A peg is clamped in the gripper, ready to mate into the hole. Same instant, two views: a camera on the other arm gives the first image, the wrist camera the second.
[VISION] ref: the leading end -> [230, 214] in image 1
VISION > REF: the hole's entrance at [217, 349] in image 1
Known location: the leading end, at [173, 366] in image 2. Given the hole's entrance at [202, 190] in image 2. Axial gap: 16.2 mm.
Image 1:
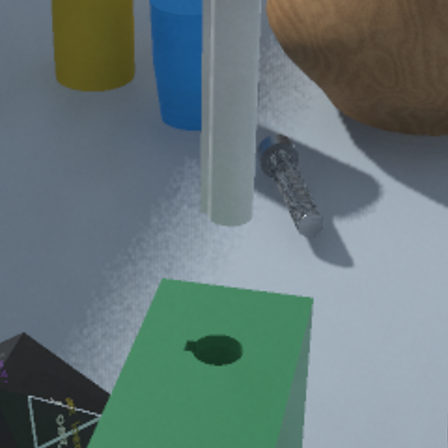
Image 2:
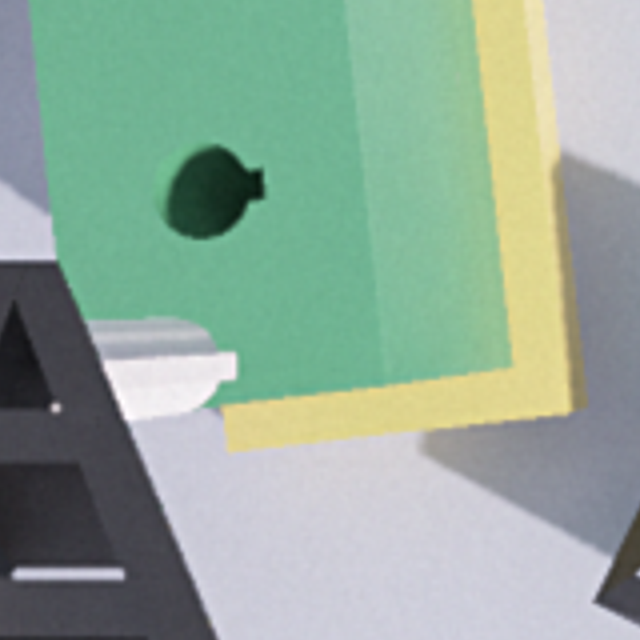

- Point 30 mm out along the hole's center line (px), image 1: [221, 181]
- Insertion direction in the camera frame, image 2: [0.00, 0.04, 1.00]
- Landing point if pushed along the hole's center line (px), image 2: [235, 361]
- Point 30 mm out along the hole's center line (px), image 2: [71, 170]
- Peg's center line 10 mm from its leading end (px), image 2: [128, 369]
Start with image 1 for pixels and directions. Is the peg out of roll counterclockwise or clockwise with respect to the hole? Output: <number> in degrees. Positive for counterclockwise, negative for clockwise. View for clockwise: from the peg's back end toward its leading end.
-6.8
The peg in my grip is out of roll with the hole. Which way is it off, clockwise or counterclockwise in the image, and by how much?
Clockwise, by 6.8°.
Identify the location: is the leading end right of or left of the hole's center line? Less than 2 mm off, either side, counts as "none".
none
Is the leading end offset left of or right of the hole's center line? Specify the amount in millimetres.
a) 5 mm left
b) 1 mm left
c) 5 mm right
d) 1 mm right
d
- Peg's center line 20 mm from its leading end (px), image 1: [233, 99]
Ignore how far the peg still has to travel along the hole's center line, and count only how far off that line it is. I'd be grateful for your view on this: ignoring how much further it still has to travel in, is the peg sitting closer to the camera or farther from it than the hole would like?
farther
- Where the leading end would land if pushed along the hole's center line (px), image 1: [227, 298]
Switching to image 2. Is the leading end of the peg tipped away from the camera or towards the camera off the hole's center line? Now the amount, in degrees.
0.0°
